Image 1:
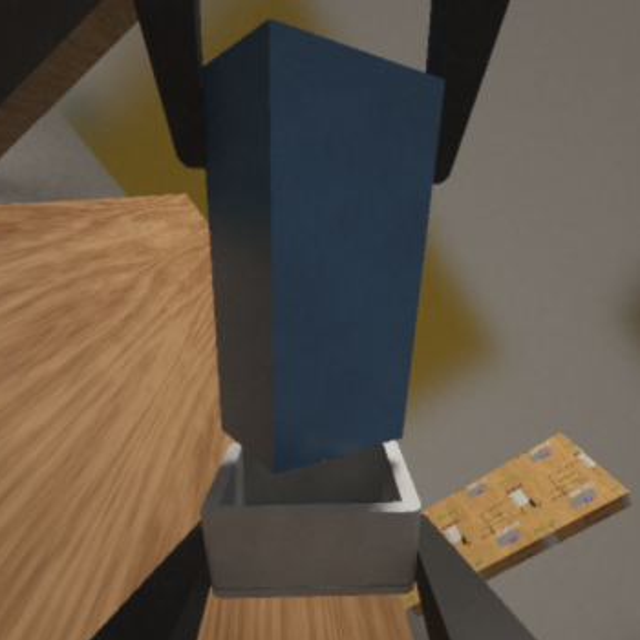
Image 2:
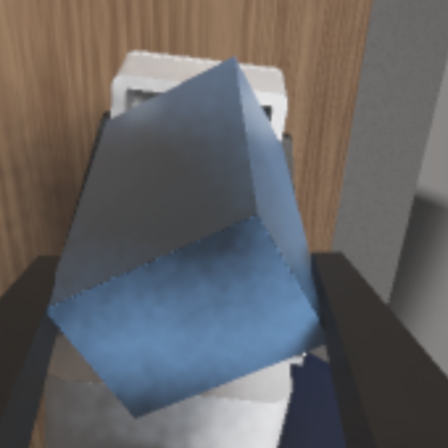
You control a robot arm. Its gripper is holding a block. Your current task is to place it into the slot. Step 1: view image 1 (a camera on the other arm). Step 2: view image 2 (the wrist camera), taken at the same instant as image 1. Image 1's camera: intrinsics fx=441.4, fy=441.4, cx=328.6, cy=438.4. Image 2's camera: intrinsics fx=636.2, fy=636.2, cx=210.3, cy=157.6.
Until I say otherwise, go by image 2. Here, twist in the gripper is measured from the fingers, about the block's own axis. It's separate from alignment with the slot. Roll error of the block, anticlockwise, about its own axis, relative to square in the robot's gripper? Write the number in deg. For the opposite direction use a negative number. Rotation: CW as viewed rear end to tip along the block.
27

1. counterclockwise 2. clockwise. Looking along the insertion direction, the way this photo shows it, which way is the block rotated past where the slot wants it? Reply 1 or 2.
1

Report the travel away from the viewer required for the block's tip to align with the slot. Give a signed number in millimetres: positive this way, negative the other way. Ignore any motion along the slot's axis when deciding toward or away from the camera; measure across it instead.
7.9

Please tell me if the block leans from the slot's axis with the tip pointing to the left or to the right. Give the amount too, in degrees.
3° left

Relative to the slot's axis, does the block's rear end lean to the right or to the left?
Right
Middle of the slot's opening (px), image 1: (312, 471)
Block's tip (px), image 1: (311, 434)
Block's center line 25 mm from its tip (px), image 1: (314, 340)
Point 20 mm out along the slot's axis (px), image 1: (309, 396)
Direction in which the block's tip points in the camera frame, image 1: [-0.04, 0.91, 0.41]
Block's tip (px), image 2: (195, 132)
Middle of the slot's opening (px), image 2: (194, 148)
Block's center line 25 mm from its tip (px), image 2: (194, 176)
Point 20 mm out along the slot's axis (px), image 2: (189, 180)
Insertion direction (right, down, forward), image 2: [0.04, -0.44, 0.90]
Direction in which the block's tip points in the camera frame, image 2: [-0.01, -0.45, 0.89]
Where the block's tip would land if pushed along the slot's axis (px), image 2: (196, 122)
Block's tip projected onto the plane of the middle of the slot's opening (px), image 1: (312, 457)

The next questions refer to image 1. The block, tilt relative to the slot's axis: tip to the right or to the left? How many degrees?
3° left

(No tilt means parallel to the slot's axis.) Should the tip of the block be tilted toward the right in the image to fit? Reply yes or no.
yes

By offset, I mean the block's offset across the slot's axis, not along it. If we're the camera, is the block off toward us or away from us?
away from us

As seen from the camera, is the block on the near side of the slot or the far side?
far
